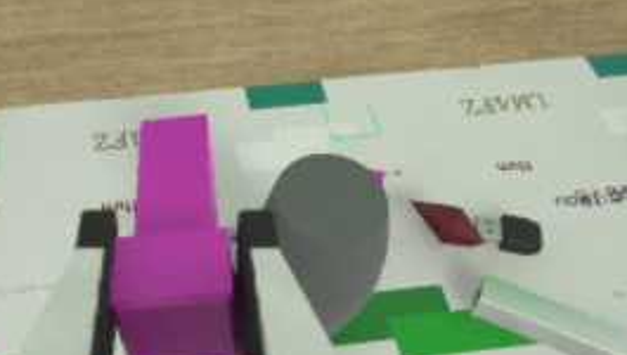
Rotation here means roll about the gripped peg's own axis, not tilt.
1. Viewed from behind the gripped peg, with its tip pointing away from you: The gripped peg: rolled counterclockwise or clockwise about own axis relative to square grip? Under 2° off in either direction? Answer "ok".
Counterclockwise

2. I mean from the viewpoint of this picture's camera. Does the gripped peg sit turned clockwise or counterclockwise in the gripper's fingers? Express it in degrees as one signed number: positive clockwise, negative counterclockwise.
-8

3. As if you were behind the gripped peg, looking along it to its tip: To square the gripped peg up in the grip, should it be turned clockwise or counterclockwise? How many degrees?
Clockwise, 8°
